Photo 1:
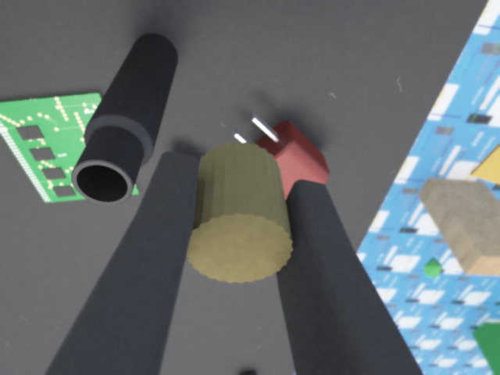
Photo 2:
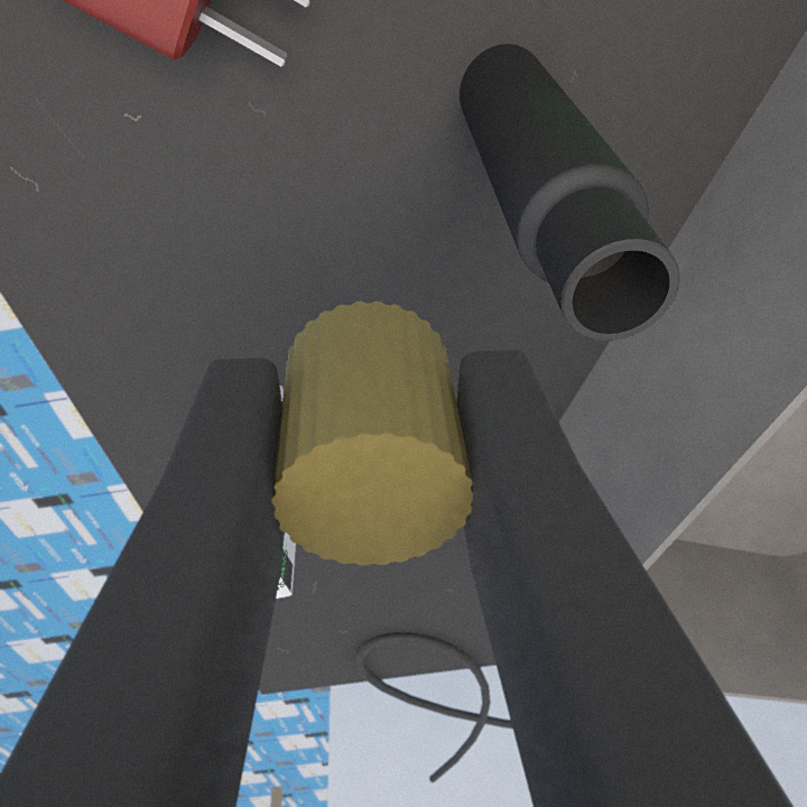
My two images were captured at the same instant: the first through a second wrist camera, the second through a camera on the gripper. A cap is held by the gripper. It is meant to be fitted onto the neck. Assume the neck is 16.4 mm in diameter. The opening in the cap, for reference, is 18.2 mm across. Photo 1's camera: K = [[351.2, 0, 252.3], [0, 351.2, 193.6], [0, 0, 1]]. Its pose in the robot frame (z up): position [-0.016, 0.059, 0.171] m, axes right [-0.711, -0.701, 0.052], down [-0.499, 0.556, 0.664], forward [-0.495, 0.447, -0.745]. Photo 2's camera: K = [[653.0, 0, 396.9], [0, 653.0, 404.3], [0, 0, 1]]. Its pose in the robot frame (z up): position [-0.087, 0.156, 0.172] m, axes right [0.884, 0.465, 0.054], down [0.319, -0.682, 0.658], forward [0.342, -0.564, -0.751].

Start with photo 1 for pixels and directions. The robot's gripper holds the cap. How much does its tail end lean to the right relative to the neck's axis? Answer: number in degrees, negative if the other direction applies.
0
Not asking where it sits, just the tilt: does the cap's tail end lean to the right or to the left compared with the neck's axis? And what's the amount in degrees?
0°
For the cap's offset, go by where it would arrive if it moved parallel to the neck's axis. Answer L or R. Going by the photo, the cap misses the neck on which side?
R
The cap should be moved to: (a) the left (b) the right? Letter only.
a
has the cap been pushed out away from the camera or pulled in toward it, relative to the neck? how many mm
pulled in toward the camera, 12 mm
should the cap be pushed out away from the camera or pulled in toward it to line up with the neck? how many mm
pushed out away from the camera, 12 mm
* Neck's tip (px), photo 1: (102, 184)
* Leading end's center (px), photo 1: (237, 177)
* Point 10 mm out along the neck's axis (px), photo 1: (91, 209)
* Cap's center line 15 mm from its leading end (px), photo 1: (238, 216)
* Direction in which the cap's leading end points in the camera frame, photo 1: [-0.04, -0.66, 0.75]
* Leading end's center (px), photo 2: (367, 369)
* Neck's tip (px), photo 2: (620, 294)
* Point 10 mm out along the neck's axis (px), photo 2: (644, 335)
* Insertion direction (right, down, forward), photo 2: [-0.05, -0.66, 0.75]
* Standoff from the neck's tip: 0 mm
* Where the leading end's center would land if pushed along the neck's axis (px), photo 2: (367, 368)
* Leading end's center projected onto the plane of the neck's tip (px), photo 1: (237, 177)
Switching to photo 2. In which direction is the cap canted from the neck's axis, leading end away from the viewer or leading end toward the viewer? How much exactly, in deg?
0°
